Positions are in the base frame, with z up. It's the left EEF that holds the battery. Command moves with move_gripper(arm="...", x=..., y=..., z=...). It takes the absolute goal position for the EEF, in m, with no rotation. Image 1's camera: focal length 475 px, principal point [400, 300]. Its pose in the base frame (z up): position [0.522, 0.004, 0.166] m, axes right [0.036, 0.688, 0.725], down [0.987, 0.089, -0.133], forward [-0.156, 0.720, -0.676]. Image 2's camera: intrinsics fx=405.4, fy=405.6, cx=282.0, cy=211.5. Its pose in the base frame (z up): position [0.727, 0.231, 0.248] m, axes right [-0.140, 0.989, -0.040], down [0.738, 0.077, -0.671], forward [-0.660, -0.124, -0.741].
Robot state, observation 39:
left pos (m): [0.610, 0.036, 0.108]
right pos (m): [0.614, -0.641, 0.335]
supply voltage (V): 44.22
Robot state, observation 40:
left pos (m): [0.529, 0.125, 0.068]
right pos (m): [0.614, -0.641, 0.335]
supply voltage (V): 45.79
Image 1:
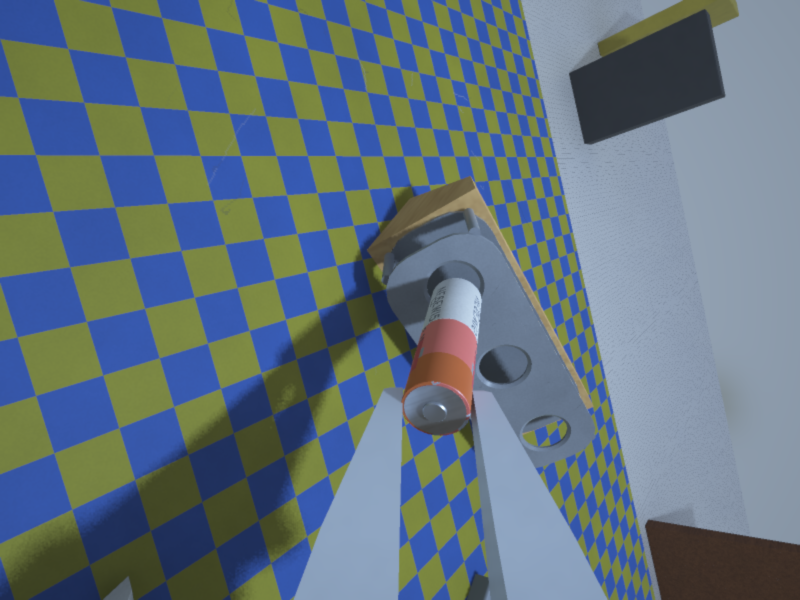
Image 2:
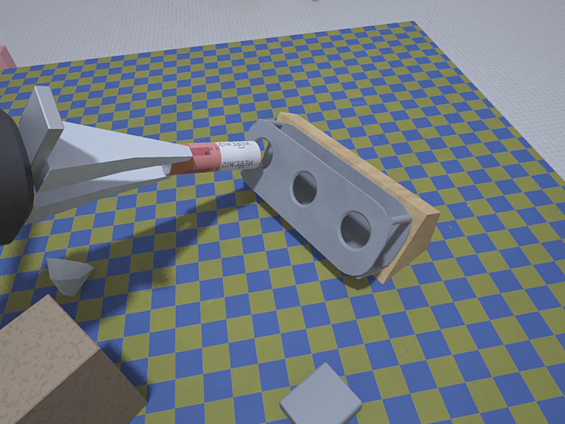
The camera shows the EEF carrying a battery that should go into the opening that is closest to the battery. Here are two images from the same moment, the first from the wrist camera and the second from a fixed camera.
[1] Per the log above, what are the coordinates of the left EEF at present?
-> [0.529, 0.125, 0.068]
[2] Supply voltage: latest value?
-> 45.79 V
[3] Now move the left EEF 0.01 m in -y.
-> move_gripper(arm="left", x=0.529, y=0.115, z=0.068)
